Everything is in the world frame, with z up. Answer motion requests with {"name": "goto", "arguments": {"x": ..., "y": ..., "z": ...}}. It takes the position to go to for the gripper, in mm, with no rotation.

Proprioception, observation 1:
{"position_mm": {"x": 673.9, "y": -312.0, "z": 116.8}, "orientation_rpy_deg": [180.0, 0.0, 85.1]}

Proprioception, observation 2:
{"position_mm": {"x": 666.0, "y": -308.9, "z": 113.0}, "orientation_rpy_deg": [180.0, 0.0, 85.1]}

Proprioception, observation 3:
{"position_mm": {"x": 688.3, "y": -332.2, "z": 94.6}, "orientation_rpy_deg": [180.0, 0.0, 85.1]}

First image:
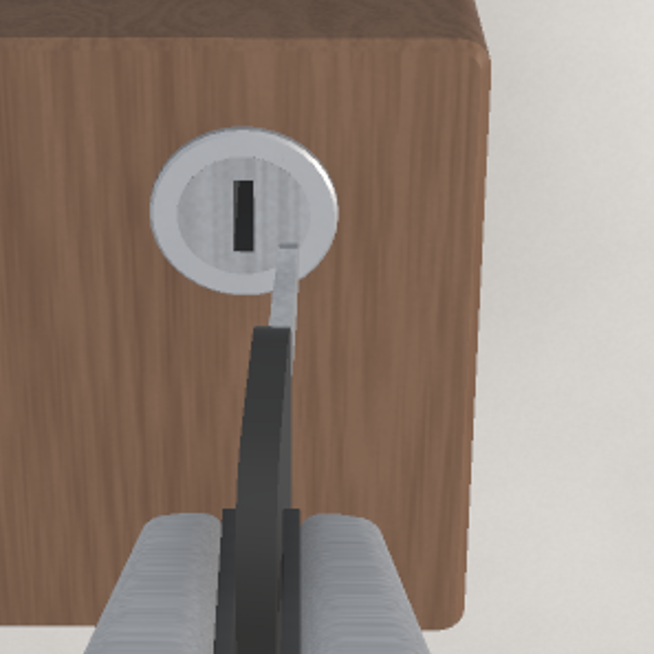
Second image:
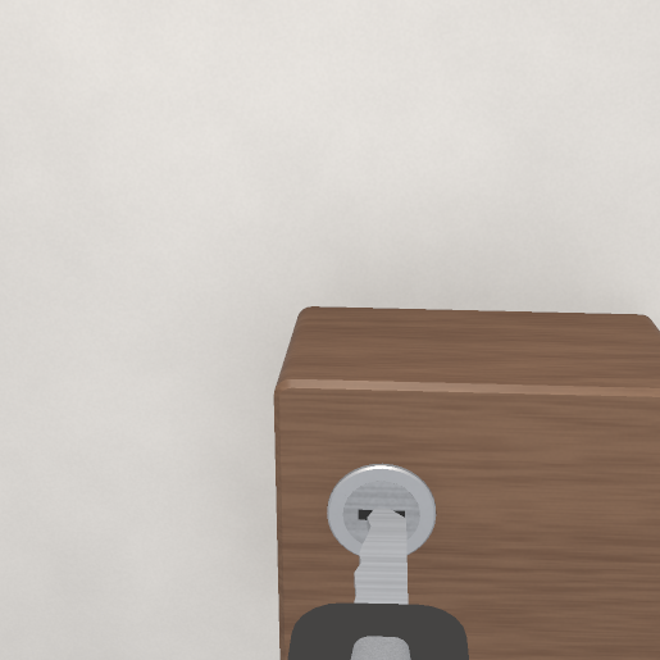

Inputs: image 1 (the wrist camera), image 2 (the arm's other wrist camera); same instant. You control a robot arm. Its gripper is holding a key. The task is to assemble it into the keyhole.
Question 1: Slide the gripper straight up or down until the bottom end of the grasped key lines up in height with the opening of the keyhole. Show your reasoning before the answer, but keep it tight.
Now at {"x": 688.3, "y": -332.2, "z": 94.6}
Move by {"x": 0.0, "y": 0.0, "z": -7.6}
x: 688.3 + 0.0 = 688.3
y: -332.2 + 0.0 = -332.2
z: 94.6 - 7.6 = 87.0
=> {"name": "goto", "arguments": {"x": 688.3, "y": -332.2, "z": 87.0}}
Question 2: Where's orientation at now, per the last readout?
[180.0, 0.0, 85.1]
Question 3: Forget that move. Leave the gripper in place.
{"name": "goto", "arguments": {"x": 688.3, "y": -332.2, "z": 94.6}}
